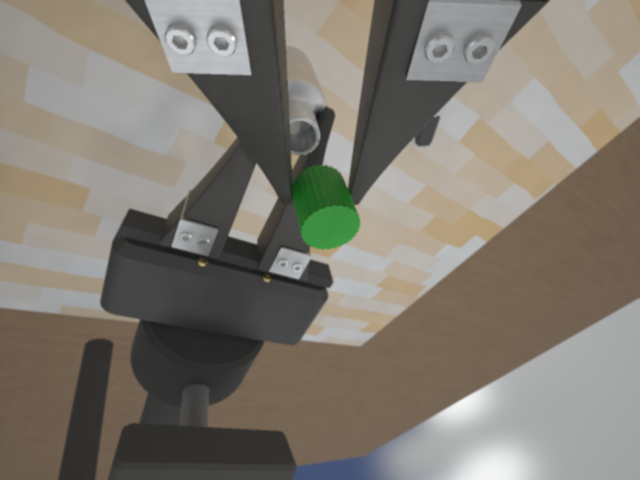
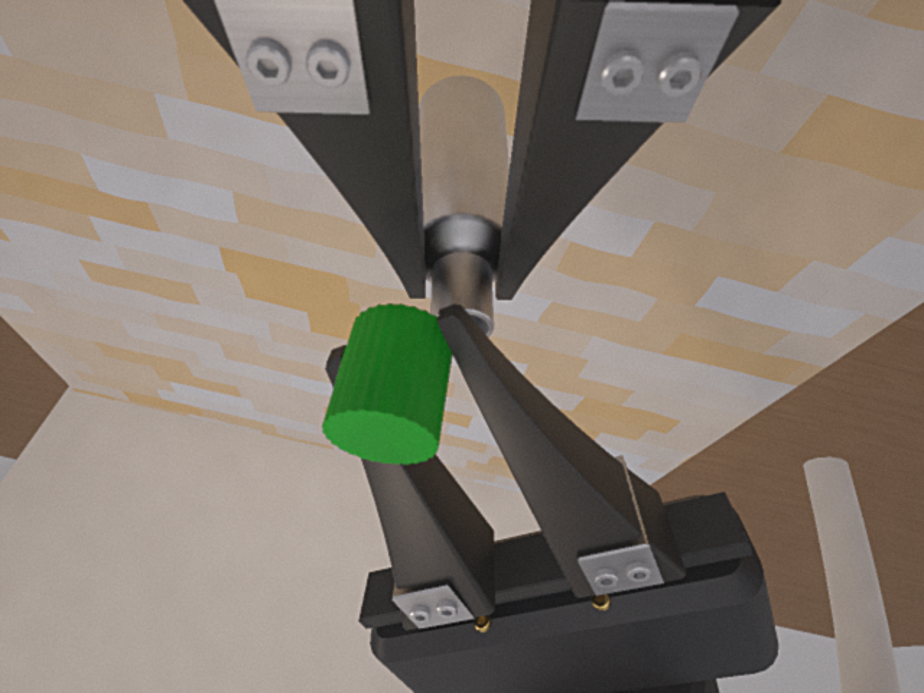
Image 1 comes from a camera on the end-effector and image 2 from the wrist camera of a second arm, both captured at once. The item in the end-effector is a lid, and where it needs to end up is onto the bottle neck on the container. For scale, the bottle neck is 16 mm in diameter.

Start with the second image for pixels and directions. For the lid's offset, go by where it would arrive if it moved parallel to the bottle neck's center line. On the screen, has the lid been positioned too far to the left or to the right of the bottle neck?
It has been positioned too far to the left.
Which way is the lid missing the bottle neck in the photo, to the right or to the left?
It's missing it to the left.
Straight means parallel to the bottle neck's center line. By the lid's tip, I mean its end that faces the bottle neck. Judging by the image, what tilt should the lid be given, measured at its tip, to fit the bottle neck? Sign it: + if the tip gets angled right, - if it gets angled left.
-7°
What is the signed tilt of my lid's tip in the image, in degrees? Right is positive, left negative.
7°
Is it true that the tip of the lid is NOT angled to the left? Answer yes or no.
yes
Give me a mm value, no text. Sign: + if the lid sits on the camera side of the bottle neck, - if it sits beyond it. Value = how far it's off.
12.1
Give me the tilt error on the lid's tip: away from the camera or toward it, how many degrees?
Away from the camera, 3°
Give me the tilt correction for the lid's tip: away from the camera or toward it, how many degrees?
Toward the camera, 3°
